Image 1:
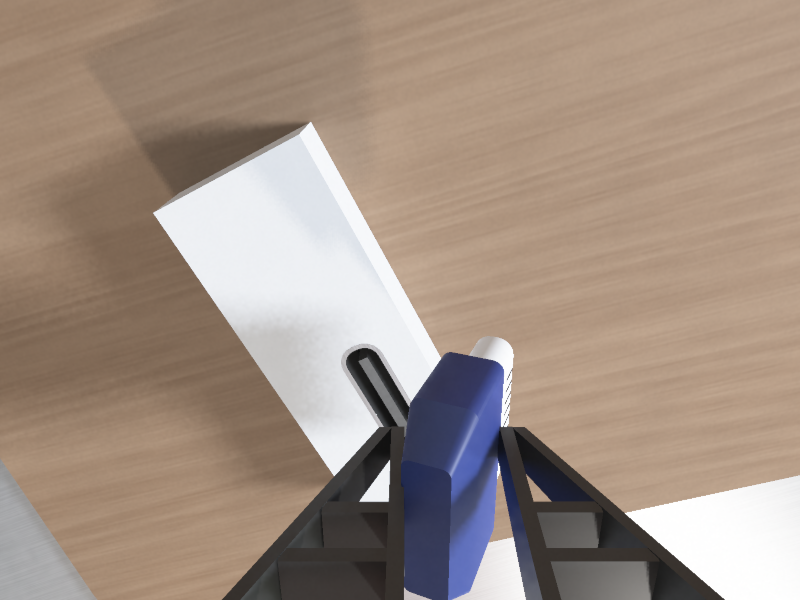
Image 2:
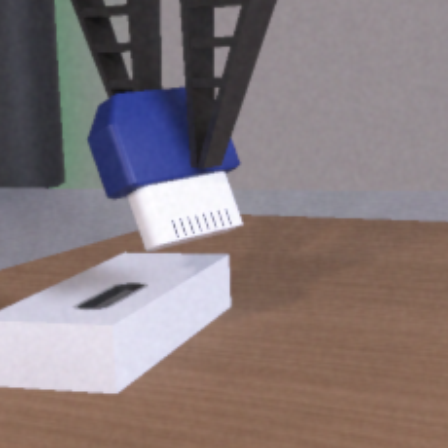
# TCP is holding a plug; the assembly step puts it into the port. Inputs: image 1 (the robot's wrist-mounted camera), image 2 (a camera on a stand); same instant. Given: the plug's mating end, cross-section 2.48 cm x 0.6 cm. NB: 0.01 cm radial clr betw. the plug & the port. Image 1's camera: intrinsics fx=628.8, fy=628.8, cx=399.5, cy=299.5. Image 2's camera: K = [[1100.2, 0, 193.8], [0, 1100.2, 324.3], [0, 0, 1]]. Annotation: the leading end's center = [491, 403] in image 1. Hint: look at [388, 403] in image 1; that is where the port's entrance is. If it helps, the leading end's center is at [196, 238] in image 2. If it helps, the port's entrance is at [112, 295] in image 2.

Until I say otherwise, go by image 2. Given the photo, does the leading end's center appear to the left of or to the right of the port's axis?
Right
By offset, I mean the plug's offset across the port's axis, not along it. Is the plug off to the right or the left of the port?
It's off to the right.
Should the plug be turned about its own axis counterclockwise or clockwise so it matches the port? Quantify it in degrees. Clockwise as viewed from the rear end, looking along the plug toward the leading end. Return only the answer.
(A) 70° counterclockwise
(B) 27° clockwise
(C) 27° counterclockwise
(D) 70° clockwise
C
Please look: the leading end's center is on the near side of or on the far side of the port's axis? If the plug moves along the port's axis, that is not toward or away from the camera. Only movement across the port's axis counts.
Near side
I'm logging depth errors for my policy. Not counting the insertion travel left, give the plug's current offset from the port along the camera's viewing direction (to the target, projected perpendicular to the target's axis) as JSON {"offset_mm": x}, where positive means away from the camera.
{"offset_mm": -7.2}
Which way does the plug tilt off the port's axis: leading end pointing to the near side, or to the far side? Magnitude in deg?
16° to the near side
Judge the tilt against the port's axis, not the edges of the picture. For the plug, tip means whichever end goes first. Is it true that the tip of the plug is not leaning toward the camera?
No
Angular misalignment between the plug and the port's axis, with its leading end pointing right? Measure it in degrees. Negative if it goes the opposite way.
16
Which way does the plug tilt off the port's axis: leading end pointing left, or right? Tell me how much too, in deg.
16° right
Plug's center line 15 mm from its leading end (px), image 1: [462, 460]
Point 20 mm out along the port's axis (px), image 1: [384, 474]
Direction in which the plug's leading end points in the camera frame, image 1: [0.39, -0.40, 0.83]
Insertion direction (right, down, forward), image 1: [0.01, -0.41, 0.91]
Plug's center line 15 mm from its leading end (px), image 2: [171, 166]
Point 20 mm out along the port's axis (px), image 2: [106, 199]
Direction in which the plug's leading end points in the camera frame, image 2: [0.33, 0.94, -0.03]
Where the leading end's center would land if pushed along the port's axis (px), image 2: [198, 299]
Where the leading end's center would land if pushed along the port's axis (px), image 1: [482, 364]
